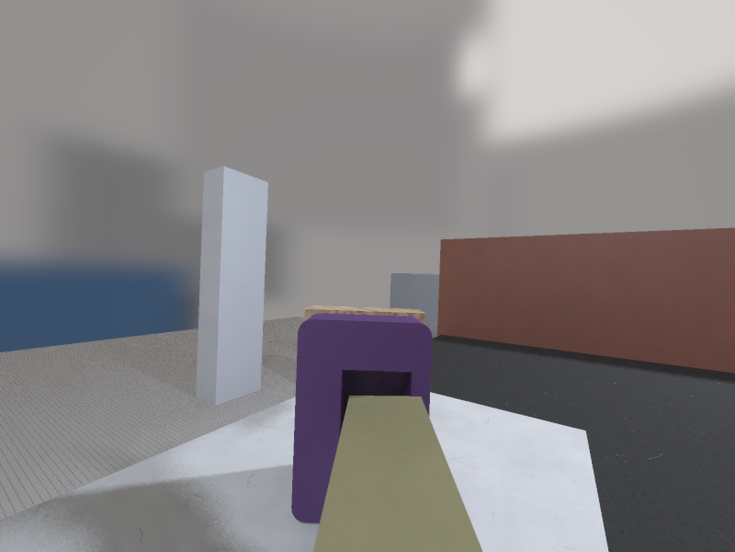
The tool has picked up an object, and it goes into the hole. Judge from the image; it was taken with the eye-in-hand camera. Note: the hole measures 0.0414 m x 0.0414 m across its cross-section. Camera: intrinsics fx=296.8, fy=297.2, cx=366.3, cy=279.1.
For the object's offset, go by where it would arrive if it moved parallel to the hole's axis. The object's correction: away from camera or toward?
Toward the camera.

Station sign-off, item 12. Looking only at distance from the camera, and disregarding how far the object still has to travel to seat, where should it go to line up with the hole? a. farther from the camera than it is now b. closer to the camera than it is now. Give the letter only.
b

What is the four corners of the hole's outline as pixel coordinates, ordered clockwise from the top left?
x=342, y=370, x=411, y=373, x=409, y=442, x=340, y=440

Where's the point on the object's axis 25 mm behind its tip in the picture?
x=386, y=457

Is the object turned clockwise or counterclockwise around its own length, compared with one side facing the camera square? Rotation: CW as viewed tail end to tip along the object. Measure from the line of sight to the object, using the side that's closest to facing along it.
clockwise

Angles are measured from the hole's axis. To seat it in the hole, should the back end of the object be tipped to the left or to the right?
right

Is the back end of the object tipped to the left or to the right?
left

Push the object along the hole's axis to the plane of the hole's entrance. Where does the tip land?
x=383, y=420

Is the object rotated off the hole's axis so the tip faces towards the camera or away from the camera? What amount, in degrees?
1.0° away

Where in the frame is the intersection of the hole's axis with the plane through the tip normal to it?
x=376, y=416

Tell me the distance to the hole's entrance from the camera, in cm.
19.3 cm

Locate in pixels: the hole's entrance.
x=375, y=406

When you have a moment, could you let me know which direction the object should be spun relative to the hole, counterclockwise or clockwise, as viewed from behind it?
Clockwise

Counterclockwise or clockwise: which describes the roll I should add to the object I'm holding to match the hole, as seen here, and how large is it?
Clockwise, 2.0°.

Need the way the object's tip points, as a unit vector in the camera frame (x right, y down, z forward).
[0.03, 0.01, 1.00]

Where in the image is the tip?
x=384, y=430
